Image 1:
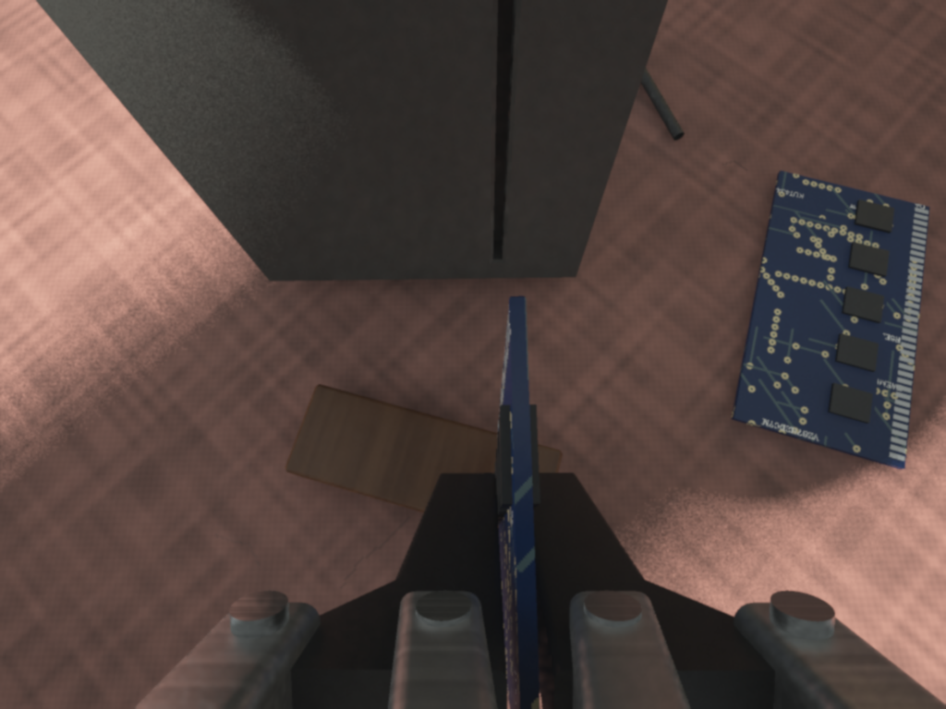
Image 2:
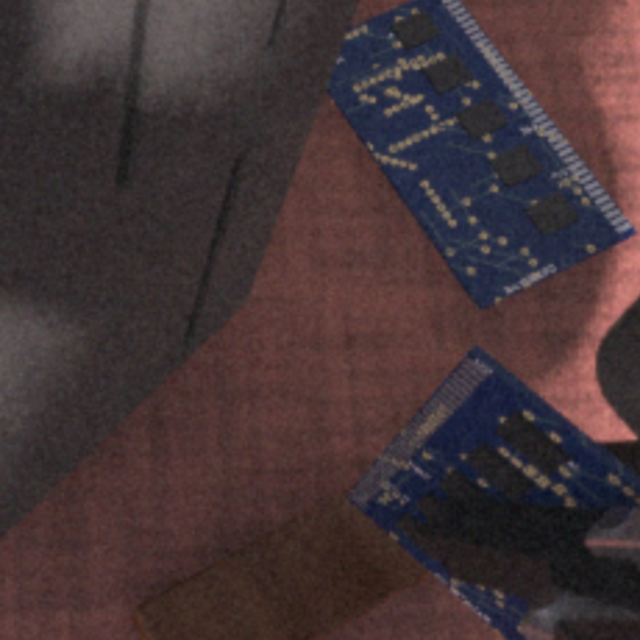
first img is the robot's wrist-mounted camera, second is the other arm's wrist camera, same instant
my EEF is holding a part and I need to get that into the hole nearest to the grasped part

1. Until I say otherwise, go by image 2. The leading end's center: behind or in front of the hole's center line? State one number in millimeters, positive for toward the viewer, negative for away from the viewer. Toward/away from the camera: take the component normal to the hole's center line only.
0
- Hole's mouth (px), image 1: (501, 164)
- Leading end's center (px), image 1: (505, 392)
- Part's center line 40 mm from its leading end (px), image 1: (511, 671)
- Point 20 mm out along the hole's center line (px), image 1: (503, 263)
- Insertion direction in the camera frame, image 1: [0.00, -0.95, 0.31]
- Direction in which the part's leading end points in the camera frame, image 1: [0.00, -0.95, 0.31]
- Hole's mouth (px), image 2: (209, 268)
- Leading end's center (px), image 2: (399, 433)
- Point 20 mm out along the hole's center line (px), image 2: (295, 342)
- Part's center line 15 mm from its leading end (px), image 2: (471, 494)
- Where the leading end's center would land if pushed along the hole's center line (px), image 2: (209, 268)
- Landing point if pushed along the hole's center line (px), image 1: (501, 165)
